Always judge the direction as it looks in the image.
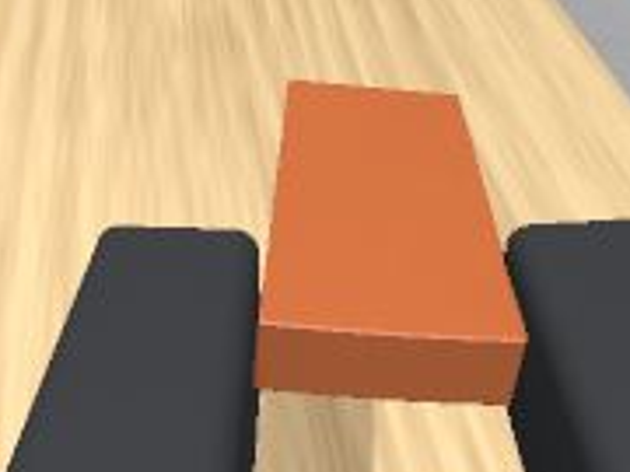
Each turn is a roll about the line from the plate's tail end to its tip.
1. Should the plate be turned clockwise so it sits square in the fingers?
no
